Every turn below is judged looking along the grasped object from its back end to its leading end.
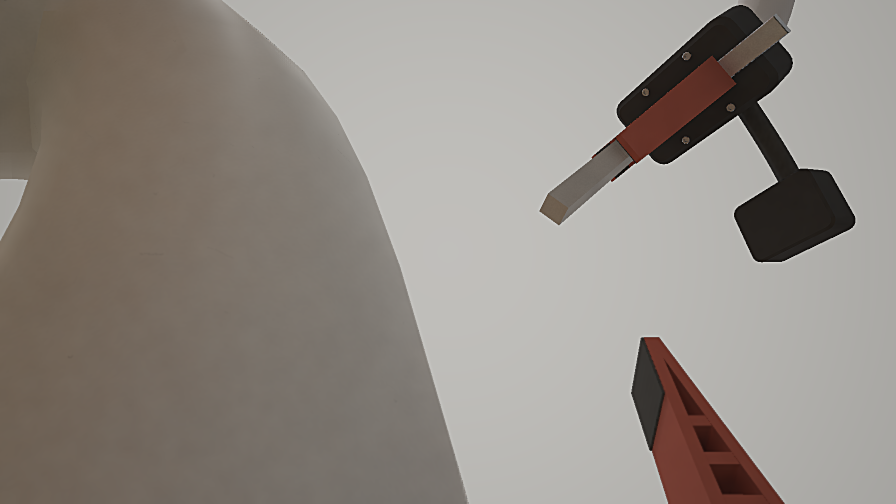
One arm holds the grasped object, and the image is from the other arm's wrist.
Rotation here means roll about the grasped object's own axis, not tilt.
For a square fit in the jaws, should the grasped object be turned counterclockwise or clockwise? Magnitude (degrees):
Counterclockwise, 19 degrees
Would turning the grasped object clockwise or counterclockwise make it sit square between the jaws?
Counterclockwise
